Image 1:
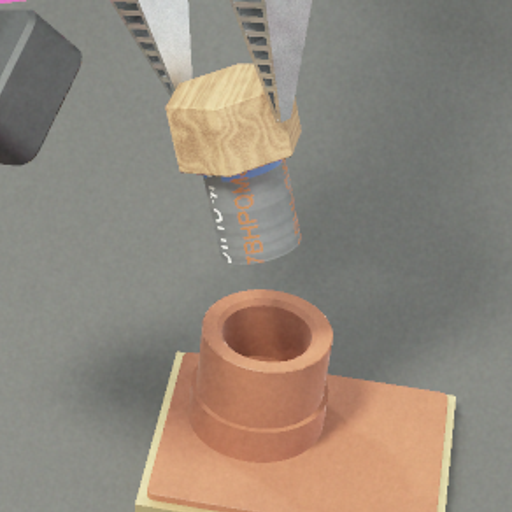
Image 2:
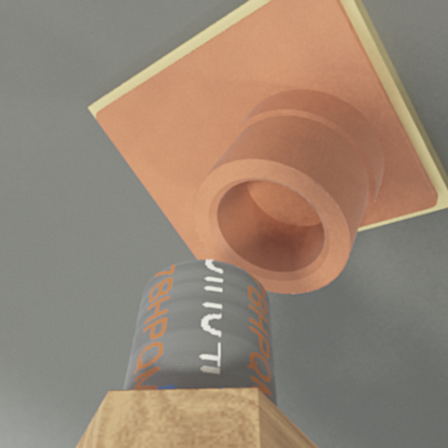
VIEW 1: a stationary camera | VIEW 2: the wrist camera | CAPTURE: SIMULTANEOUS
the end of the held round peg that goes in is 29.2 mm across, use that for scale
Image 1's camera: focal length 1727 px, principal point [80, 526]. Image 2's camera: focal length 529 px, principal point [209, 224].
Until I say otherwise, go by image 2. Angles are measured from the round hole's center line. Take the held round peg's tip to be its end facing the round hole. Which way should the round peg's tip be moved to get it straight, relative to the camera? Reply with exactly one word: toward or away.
toward

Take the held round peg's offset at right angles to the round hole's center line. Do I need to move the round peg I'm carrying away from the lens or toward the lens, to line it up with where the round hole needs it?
I need to move it away from the lens.

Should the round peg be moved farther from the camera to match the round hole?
Yes

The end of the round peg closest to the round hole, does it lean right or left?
It leans left.

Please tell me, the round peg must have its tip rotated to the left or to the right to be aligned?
To the right.
